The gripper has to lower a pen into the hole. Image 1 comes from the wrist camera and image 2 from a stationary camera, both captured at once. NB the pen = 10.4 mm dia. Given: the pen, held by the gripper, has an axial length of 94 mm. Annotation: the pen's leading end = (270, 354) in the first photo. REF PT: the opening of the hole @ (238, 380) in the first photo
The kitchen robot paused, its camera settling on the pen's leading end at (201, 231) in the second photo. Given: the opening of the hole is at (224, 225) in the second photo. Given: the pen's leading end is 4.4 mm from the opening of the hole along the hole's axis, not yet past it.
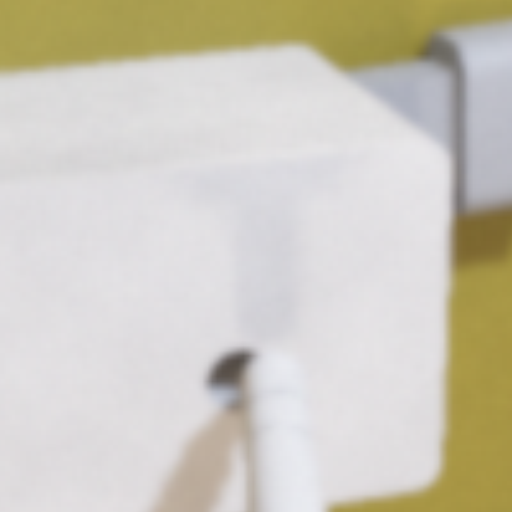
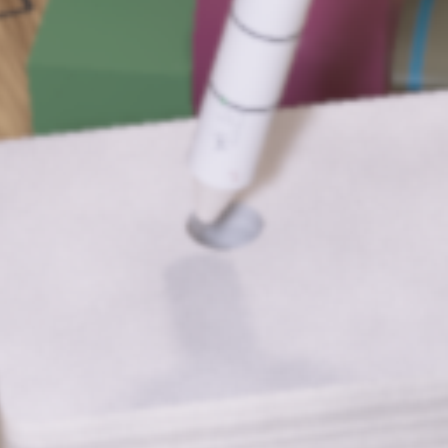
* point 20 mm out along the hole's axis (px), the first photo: (273, 431)
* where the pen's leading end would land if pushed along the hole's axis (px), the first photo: (262, 344)
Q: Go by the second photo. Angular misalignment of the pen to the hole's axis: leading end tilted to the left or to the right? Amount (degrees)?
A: 16° left
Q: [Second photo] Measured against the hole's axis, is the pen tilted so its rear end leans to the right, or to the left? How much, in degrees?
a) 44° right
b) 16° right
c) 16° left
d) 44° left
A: b
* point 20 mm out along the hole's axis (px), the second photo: (219, 120)
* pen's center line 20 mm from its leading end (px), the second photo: (232, 129)
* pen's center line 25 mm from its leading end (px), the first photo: (276, 413)
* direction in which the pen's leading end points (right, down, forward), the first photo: [0.03, -0.34, 0.94]
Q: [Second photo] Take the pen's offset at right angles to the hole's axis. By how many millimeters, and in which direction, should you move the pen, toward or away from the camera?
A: 6.7 mm away from the camera
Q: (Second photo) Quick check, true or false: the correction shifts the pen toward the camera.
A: False
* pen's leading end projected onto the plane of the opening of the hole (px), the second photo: (202, 254)
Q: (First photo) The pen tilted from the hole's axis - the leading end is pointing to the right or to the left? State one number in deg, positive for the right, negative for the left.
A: 15
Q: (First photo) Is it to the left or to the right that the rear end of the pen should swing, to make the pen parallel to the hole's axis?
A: right
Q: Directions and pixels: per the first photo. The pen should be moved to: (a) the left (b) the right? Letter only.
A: a
